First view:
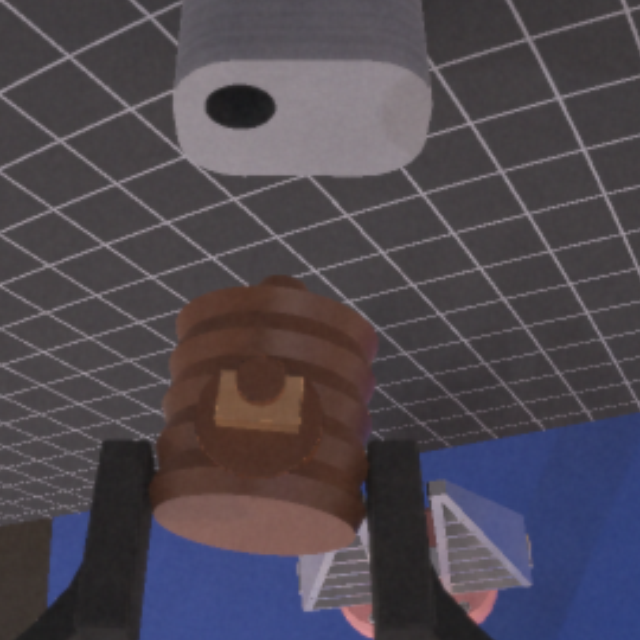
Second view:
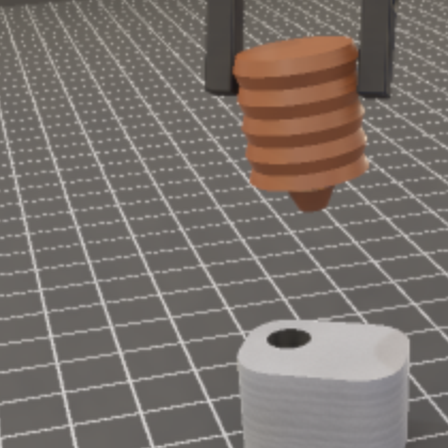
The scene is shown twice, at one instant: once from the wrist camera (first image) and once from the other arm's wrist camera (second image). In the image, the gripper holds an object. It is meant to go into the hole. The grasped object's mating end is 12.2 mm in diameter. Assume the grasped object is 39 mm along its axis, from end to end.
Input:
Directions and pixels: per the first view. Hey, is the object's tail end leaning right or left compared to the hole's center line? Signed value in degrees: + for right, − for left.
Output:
-6

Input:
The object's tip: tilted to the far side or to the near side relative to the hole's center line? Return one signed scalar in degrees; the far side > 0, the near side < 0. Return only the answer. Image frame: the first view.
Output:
1

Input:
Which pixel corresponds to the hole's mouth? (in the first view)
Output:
(240,107)

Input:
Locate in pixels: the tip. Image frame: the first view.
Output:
(282,287)

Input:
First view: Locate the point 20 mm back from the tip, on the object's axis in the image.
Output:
(268,404)

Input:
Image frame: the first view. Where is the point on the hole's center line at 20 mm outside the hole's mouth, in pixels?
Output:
(236,199)

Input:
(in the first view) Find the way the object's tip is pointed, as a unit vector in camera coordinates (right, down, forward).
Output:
[0.10, -0.92, 0.38]

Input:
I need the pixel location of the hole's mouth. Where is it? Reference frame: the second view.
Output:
(289,338)

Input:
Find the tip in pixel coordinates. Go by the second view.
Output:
(313,207)

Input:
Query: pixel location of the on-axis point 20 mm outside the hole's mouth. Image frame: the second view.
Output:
(285,271)

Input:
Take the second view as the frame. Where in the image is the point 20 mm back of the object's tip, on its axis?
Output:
(303,128)

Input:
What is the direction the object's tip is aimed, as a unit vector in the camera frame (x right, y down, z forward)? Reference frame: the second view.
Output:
[0.13, 0.85, 0.52]

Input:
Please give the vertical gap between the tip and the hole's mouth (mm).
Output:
37.7 mm

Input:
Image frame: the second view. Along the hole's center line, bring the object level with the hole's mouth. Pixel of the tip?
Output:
(317,338)

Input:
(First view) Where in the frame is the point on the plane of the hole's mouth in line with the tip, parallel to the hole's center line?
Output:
(284,102)

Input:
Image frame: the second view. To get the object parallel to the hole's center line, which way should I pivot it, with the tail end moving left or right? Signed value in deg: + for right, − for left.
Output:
5

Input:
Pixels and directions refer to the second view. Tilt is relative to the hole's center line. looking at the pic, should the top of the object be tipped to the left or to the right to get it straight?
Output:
right
